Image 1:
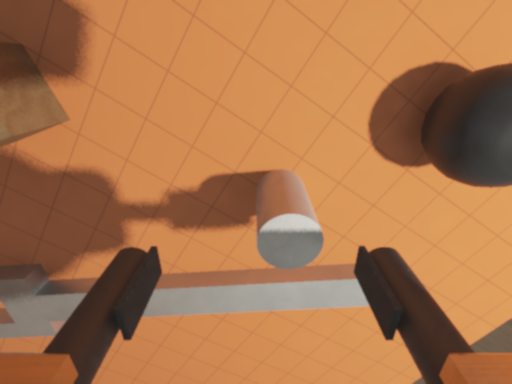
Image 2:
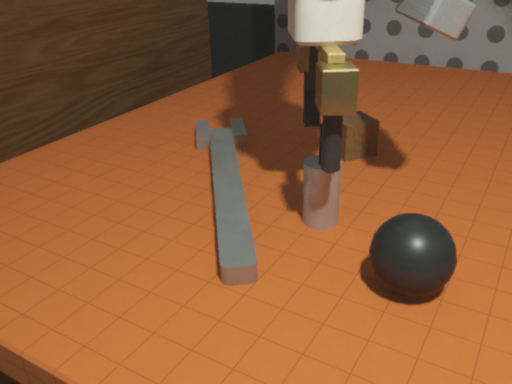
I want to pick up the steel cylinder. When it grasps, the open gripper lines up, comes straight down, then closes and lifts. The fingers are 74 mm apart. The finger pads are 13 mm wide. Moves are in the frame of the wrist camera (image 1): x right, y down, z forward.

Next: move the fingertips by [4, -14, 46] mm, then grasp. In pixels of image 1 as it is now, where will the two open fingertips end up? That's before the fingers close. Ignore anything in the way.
[198, 211] and [332, 211]

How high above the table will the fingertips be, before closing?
11 mm

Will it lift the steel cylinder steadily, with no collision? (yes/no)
yes

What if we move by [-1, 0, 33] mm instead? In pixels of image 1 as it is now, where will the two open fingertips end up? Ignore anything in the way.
[181, 242] and [328, 242]
